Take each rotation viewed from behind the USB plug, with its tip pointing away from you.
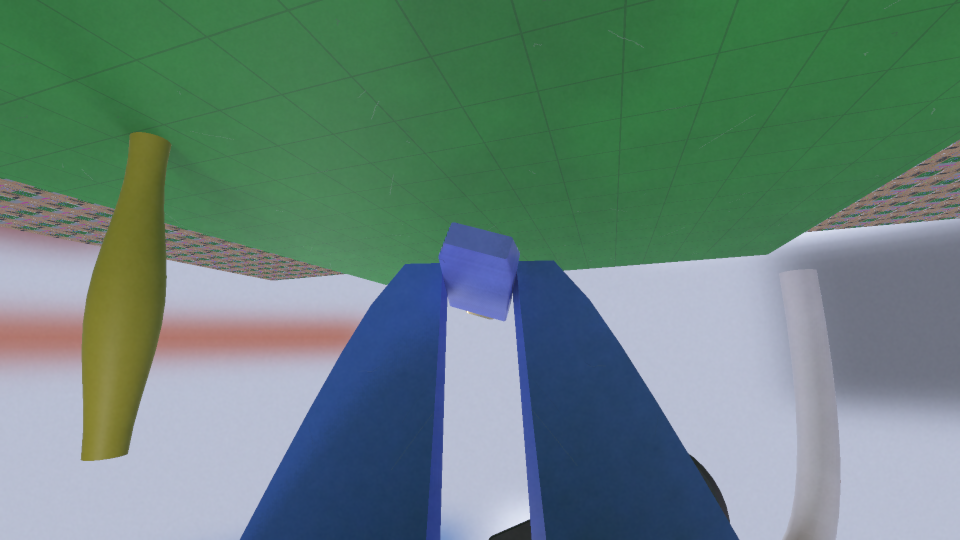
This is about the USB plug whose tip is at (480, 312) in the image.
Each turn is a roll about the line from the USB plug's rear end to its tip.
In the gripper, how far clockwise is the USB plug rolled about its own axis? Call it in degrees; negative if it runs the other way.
18

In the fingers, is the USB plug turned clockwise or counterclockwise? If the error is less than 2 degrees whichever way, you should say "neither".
Clockwise

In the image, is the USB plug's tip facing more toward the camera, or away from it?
Away
